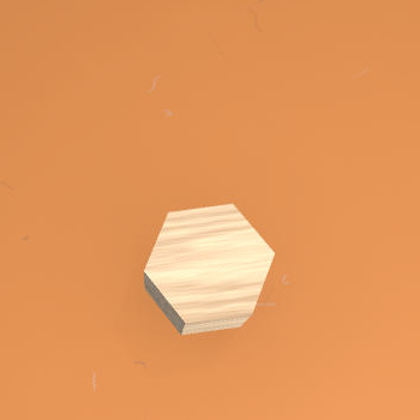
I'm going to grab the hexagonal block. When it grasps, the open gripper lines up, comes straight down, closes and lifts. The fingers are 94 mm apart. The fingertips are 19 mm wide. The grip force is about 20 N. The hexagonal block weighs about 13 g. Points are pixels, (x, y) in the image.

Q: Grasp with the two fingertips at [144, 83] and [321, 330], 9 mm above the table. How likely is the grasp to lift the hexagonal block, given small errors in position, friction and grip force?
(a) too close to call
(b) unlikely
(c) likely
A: a
